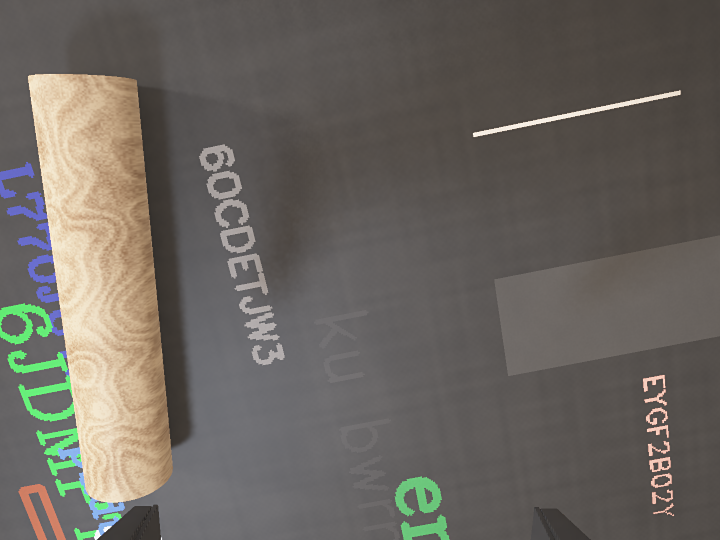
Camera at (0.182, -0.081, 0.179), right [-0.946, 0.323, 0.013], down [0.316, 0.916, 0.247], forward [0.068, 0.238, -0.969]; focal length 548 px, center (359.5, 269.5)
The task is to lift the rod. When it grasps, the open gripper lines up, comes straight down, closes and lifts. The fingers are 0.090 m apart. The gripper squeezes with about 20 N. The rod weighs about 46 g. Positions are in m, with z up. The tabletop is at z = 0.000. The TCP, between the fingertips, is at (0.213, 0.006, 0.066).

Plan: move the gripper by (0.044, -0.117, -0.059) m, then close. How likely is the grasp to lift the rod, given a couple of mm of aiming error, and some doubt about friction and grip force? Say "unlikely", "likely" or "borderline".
likely
